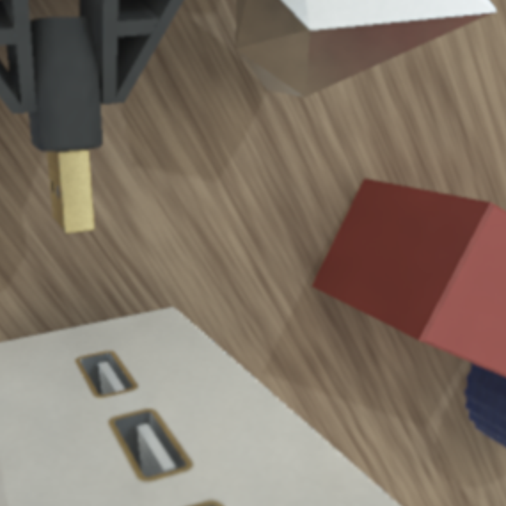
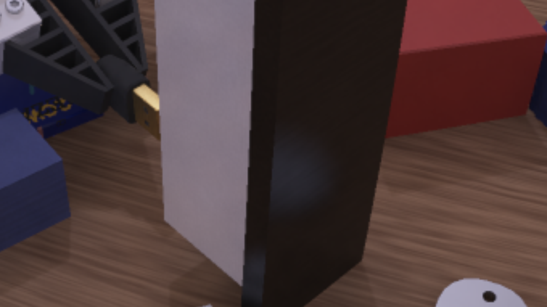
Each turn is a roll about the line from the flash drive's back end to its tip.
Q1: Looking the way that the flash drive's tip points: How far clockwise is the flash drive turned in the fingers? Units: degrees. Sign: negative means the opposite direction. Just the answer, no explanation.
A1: 0
